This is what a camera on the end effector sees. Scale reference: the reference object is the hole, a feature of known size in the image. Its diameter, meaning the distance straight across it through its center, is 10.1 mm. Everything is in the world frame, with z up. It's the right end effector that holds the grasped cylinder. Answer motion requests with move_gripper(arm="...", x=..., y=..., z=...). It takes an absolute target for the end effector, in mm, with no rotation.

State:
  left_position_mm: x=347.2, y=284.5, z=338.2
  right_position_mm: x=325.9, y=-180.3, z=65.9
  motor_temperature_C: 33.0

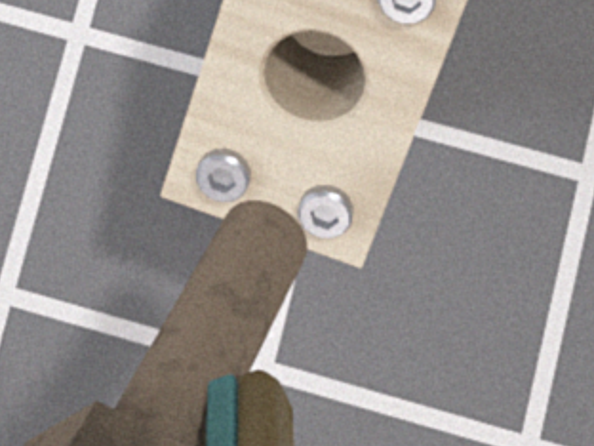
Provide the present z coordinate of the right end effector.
65.9
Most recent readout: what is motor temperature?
33.0 C
